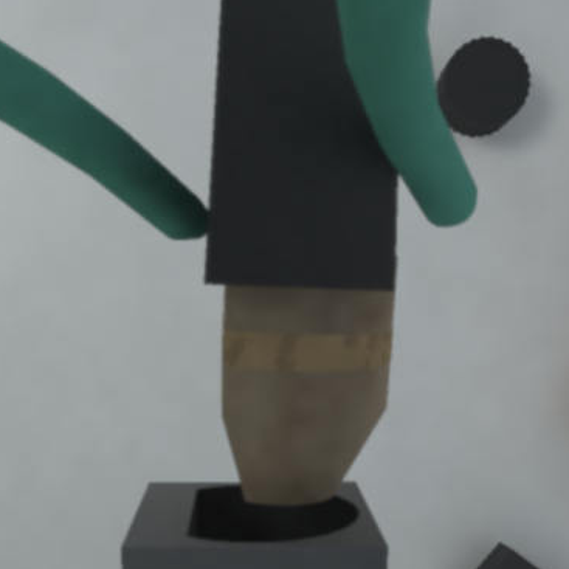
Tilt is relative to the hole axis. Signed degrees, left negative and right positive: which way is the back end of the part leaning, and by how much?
+2.3°
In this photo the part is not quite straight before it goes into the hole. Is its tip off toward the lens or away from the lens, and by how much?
Away from the lens, 1.8°
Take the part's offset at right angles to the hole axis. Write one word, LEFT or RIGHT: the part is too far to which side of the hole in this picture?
RIGHT
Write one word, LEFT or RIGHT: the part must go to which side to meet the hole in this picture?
LEFT
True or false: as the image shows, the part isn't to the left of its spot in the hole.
True
